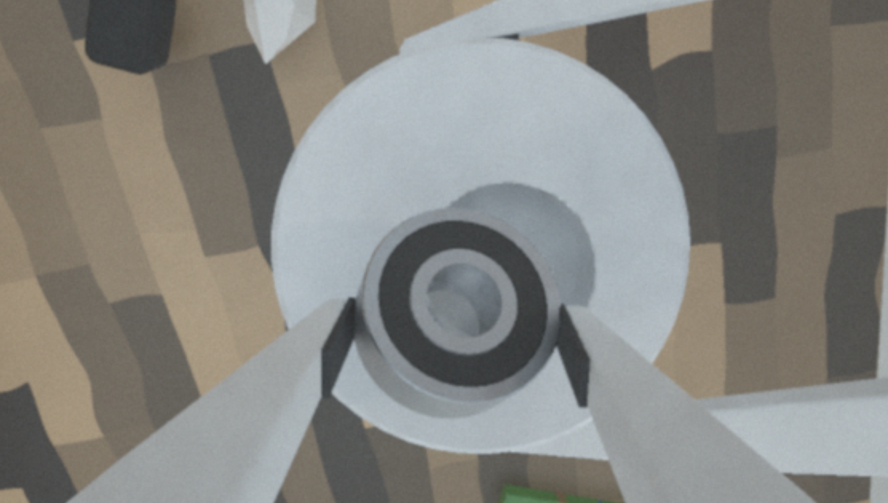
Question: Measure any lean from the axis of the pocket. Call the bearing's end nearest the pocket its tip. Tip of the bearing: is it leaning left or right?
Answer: Left.
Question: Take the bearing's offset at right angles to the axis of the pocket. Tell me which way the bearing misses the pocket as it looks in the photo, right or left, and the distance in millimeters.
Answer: Left, 11.9 millimeters
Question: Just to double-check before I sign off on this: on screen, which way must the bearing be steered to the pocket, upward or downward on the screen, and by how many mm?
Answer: Upward, 8.1 mm
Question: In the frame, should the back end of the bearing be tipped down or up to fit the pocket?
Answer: down
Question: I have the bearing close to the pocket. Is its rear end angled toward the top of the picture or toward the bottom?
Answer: Top
